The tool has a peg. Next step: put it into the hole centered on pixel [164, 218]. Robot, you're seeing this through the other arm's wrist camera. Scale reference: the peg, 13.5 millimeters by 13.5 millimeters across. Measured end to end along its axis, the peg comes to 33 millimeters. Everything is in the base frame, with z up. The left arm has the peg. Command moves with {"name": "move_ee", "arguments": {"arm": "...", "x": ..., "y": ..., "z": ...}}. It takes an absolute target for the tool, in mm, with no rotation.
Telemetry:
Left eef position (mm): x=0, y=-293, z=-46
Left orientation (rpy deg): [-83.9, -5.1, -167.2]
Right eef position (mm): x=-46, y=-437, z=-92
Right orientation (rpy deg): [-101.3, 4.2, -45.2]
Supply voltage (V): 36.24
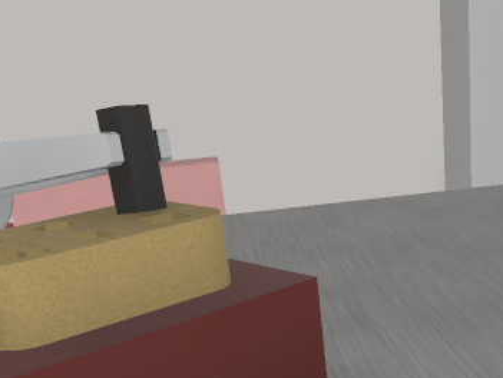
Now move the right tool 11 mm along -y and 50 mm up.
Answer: {"name": "move_ee", "arguments": {"arm": "right", "x": -46, "y": -448, "z": -42}}
